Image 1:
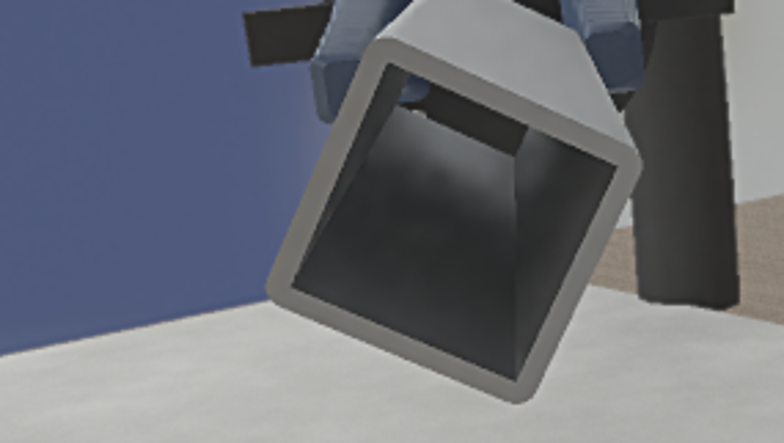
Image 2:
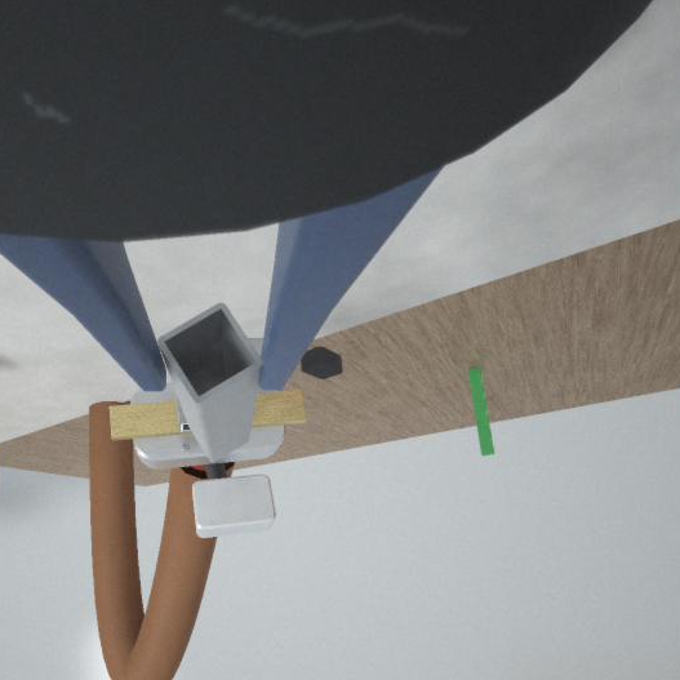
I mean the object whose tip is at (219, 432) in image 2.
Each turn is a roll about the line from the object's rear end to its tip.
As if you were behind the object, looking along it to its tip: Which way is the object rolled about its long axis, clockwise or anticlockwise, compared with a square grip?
Anticlockwise

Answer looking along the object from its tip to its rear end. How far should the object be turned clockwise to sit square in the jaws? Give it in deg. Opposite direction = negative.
-31
